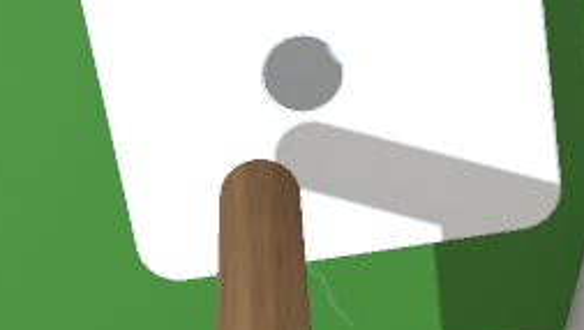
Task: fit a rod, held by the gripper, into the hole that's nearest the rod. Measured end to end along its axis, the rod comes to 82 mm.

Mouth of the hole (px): (303, 75)
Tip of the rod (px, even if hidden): (260, 192)
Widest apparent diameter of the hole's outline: 80 px
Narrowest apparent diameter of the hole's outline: 75 px
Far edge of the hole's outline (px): (303, 112)
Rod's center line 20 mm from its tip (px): (262, 270)
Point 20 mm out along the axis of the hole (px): (306, 131)
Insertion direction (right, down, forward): [-0.02, -0.39, 0.92]
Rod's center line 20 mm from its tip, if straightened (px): (258, 264)
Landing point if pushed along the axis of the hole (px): (261, 146)
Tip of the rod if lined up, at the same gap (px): (305, 117)

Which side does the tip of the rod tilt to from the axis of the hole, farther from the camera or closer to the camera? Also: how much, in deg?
2° closer

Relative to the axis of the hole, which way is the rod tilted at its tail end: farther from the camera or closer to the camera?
Farther

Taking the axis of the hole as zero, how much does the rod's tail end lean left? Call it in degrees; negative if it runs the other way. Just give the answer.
-1

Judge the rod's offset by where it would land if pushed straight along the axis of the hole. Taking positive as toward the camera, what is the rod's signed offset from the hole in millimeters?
-10.0 mm
